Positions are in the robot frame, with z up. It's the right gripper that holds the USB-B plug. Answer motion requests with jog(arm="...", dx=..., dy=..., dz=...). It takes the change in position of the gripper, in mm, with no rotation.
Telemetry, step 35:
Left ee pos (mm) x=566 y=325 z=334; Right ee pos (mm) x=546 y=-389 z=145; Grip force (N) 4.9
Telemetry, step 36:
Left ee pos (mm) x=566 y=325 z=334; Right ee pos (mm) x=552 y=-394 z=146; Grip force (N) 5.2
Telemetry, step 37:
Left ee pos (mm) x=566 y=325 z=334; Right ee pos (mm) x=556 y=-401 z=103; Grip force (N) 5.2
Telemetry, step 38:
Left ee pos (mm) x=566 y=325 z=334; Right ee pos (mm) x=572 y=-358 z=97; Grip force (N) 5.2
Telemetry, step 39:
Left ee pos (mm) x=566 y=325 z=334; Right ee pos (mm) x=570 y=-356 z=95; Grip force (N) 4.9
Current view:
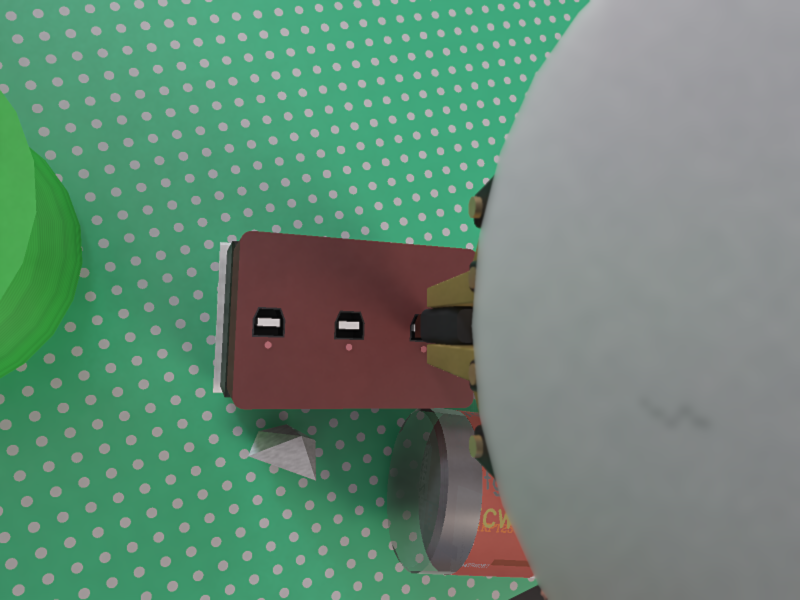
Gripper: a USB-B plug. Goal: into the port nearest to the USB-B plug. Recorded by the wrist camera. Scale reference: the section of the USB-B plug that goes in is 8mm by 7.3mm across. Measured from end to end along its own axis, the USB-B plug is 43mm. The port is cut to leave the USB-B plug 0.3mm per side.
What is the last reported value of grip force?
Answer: 4.9 N
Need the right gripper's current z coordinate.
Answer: 95 mm
